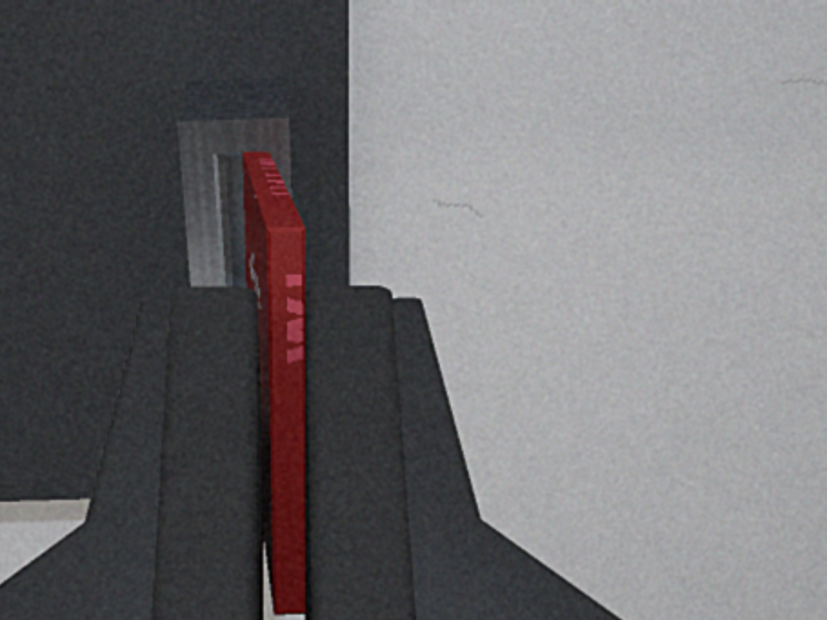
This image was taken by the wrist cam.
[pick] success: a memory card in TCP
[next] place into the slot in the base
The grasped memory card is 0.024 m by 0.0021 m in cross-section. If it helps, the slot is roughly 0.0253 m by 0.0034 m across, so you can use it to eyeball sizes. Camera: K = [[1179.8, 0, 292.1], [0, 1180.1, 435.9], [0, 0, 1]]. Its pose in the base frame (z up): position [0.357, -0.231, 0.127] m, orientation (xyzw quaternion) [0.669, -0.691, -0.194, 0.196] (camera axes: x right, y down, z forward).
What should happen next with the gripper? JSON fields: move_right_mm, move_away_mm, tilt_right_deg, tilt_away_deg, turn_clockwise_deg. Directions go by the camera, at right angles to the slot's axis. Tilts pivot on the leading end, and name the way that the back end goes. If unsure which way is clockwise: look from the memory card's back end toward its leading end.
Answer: {"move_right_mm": -1.6, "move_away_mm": 7.2, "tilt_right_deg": -3, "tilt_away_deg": 11, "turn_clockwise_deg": -2}
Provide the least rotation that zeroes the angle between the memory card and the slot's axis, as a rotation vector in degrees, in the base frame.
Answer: [-4, -11, 0]
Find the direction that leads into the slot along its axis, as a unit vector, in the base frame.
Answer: [0.00, 0.00, -1.00]
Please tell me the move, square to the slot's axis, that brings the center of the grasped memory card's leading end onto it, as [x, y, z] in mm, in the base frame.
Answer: [-7.0, 2.2, 0.0]
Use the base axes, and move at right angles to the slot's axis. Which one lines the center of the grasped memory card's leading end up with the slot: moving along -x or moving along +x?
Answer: -x
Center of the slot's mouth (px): (242, 279)
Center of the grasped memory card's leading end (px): (258, 298)
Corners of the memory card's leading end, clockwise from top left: (242, 151), (268, 151), (273, 432), (249, 433)
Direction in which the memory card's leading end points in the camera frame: [-0.08, -0.36, 0.93]
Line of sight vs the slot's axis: 24°
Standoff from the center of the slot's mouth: 19.4 mm
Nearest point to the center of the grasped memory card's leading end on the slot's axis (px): (236, 372)
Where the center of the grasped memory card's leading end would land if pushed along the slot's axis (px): (261, 212)
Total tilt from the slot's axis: 12°
